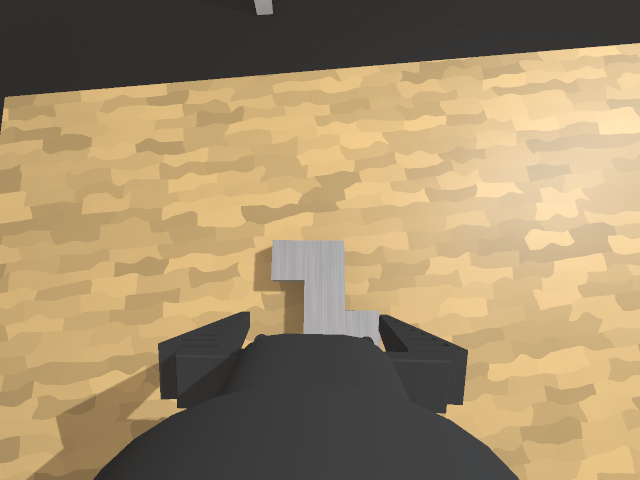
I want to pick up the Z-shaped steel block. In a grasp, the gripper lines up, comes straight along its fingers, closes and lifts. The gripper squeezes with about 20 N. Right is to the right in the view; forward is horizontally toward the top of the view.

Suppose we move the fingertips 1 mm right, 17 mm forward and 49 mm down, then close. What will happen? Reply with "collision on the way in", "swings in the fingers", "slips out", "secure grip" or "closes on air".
secure grip

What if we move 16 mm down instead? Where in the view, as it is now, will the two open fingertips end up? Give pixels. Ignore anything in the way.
(256, 318) and (373, 320)

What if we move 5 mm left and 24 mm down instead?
(250, 316) and (361, 319)
